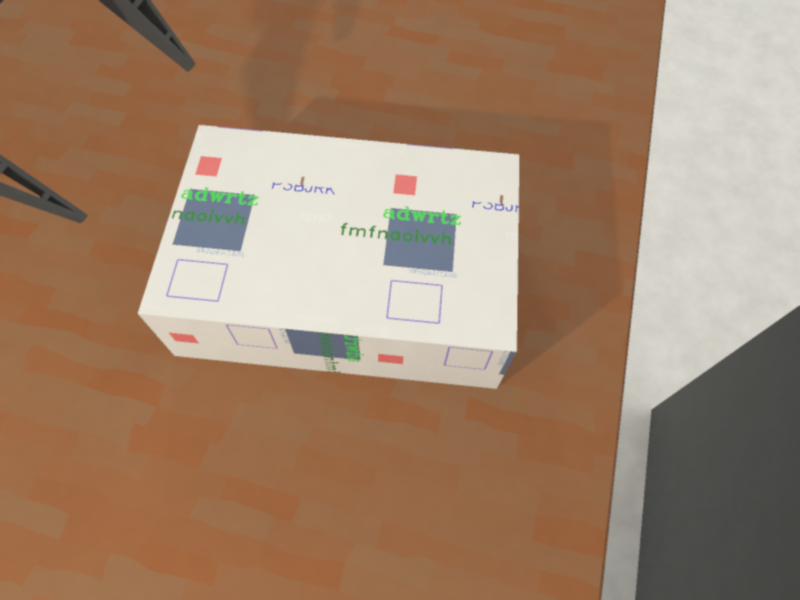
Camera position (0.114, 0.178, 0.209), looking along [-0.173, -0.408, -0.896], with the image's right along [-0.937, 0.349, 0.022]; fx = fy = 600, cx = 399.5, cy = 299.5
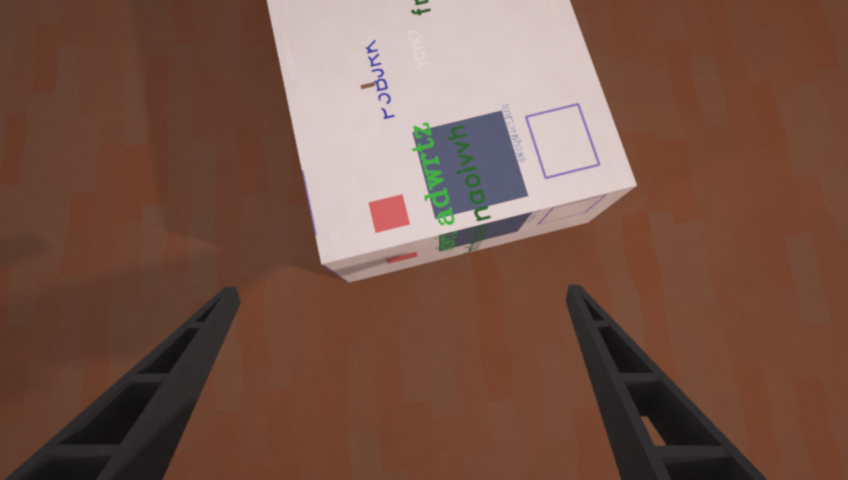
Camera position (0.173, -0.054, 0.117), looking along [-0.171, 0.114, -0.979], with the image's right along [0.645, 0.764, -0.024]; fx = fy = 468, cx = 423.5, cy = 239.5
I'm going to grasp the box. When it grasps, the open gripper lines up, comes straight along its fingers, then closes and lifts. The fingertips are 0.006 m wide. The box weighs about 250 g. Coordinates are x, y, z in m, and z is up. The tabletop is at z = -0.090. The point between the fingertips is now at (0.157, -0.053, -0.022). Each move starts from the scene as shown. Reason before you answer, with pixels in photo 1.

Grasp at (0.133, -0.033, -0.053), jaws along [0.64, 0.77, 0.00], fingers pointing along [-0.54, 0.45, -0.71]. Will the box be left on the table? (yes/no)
Open fingertips: (169, 270) and (255, 127)
Their height above the table: 0.037 m
Way in: a finger hits the box at (166, 266).
Answer: yes

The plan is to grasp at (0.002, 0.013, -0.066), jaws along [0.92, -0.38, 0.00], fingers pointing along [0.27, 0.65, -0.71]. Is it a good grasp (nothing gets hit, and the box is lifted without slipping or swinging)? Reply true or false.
Open fingertips: (385, 204) and (561, 211)
Their height above the table: 0.024 m
Way in: a finger hits the box at (380, 148).
Answer: false
